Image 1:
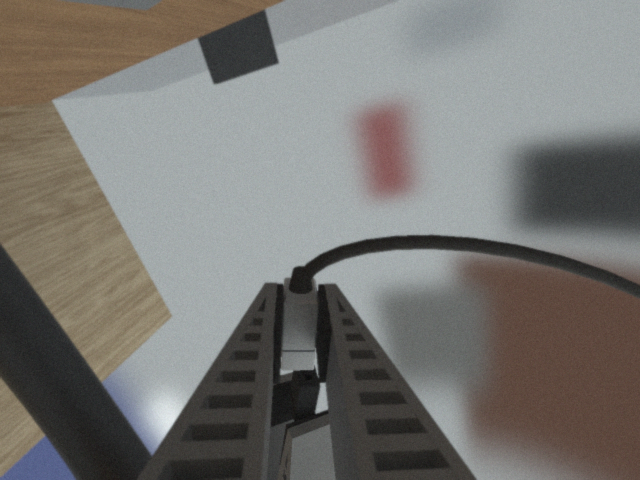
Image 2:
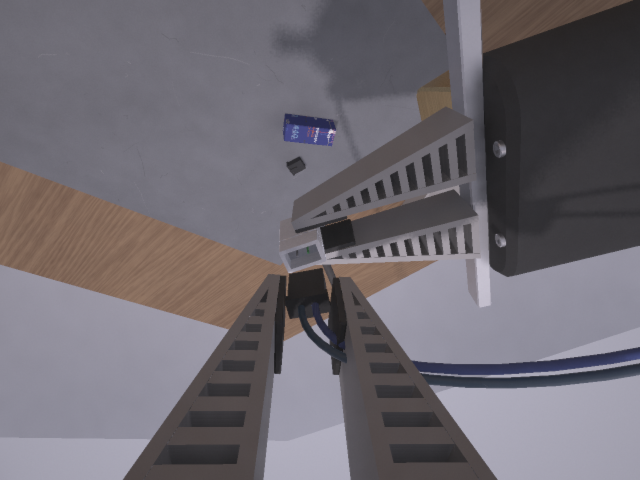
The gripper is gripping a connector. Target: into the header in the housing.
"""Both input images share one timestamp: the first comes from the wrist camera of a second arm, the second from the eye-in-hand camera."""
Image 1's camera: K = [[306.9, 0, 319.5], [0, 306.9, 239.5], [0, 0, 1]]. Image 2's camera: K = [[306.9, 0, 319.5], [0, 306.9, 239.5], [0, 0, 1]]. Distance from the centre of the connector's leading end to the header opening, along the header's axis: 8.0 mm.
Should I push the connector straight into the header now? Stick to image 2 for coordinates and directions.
No. Swing the connector's back end 3° right and 4° farther from the camera, pivoting on its leading end. Roll it 8° counterclockwise, as seen from its back end. Shift the connector 1 mm left and 4 mm closer to the camera. Then push it straight in.
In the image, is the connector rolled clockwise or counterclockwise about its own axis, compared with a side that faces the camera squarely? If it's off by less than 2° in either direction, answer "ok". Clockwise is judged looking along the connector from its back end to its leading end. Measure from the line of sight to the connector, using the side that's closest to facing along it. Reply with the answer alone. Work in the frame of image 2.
Counterclockwise
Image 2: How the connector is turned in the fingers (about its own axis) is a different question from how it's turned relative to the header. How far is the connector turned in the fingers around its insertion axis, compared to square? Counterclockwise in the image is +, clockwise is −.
15°
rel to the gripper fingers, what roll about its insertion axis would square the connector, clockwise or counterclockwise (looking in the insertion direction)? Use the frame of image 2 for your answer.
clockwise
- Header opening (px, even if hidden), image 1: [297, 353]
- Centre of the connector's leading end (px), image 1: [307, 372]
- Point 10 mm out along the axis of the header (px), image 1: [296, 377]
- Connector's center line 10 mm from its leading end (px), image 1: [303, 394]
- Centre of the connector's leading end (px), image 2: [307, 278]
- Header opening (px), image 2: [303, 256]
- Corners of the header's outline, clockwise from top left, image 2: [283, 254], [315, 243], [321, 259], [291, 269]
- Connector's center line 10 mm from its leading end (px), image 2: [308, 296]
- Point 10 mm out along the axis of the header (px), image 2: [304, 274]
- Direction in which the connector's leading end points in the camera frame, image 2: [-0.05, -0.45, 0.89]
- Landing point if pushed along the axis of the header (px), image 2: [306, 264]
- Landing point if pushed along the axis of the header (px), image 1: [308, 353]
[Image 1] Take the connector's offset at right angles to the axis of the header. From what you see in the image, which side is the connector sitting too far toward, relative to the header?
The right
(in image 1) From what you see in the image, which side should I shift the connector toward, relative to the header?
The left
